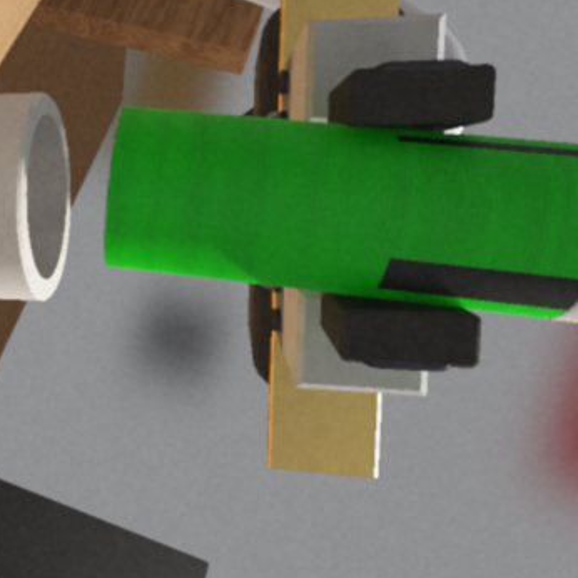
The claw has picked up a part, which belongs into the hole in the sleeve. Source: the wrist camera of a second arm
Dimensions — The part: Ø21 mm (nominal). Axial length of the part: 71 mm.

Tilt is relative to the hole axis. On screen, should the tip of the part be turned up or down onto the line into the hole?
down
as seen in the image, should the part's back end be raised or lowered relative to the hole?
it should be raised.
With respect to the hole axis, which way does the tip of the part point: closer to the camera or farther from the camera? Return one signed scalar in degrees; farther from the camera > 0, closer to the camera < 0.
-4
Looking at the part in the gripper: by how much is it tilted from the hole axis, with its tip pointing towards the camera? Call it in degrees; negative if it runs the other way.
4
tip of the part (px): x=114, y=186
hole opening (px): x=48, y=197
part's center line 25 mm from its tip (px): x=311, y=206
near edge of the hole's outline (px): x=26, y=198
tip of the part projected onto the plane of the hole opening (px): x=51, y=186
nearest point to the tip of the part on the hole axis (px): x=112, y=198
